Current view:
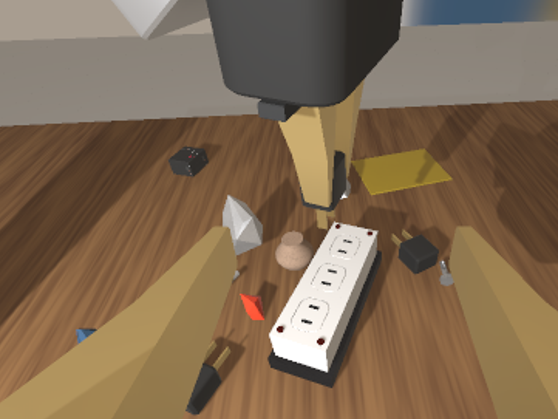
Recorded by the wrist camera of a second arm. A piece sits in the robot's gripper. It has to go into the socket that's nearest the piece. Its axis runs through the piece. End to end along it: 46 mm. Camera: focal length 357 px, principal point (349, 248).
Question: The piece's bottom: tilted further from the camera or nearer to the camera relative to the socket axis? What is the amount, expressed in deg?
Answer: Hard to tell from this view: somewhere between 16° nearer and 14° further. I'd look again from closer, or from another side.
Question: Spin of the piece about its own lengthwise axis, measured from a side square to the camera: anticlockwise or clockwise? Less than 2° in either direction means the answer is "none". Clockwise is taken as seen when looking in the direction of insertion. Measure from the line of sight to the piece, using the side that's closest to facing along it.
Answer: clockwise
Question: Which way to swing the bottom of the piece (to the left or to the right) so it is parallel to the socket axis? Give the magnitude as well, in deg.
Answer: 0°
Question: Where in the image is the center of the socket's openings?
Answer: (329, 277)
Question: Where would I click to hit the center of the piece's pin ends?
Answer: (326, 222)
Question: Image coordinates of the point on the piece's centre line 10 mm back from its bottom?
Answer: (325, 209)
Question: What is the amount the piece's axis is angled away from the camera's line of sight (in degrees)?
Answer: 50
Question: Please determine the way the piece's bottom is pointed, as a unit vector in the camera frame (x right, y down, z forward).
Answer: [0.01, 0.72, 0.69]
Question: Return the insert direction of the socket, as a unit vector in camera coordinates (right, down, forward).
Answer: [0.01, 0.72, 0.70]
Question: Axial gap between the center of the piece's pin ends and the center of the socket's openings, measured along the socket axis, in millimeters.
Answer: 54 mm
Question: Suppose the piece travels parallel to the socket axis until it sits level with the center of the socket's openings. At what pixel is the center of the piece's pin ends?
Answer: (330, 277)
